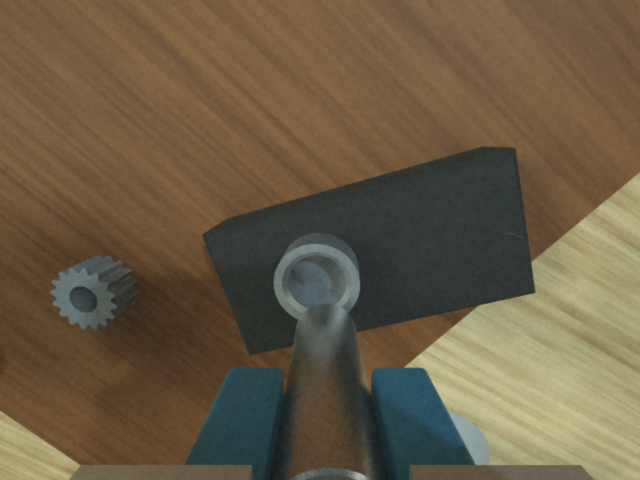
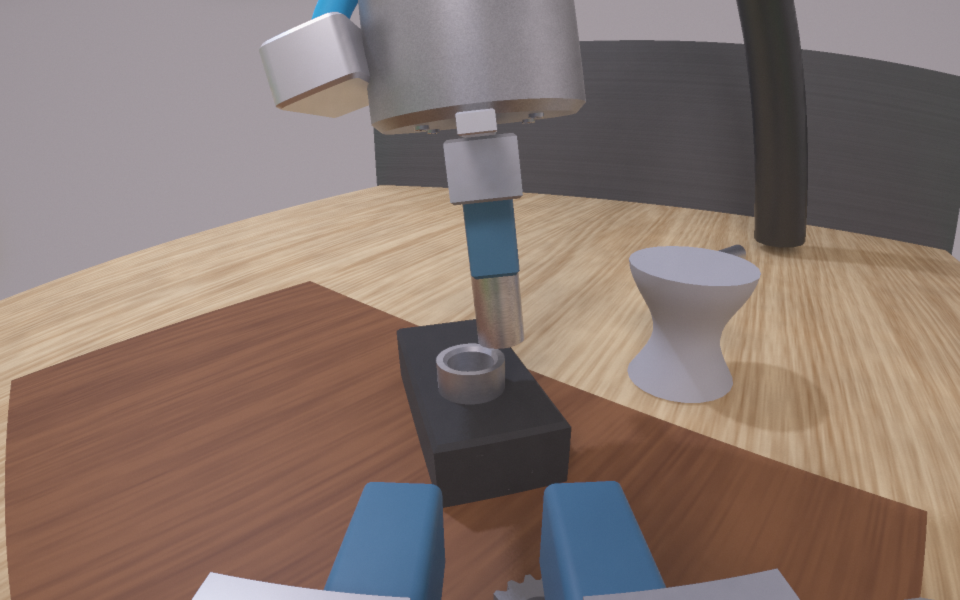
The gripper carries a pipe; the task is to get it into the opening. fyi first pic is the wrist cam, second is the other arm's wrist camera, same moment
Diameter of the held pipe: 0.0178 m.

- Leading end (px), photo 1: (325, 331)
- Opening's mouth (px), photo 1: (316, 285)
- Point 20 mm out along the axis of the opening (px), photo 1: (309, 317)
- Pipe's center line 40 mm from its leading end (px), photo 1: (328, 433)
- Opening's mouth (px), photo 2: (470, 358)
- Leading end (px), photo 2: (501, 339)
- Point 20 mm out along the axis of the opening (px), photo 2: (468, 310)
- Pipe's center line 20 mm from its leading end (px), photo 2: (496, 289)
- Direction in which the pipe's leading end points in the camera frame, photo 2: [0.11, 0.95, 0.29]
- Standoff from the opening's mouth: 6 mm
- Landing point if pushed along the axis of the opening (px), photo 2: (501, 354)
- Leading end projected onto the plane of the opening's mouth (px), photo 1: (326, 321)

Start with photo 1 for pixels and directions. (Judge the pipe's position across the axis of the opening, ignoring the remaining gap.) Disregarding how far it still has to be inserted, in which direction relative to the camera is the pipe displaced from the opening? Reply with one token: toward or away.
away

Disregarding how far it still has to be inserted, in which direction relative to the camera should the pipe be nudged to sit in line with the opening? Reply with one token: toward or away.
toward

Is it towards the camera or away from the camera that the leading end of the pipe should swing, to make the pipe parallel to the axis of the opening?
Towards

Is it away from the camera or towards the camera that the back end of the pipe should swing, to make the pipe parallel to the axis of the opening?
Away

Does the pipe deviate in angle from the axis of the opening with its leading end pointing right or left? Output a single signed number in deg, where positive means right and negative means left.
-3

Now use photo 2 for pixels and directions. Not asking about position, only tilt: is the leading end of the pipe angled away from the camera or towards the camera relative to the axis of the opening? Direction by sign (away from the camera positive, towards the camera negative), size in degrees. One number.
-4

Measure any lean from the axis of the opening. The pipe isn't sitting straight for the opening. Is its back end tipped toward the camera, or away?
Away

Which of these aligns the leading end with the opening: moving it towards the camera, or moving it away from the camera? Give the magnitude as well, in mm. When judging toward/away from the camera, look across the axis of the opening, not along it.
Towards, 3 mm

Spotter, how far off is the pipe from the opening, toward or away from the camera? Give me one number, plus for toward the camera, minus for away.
-3 mm
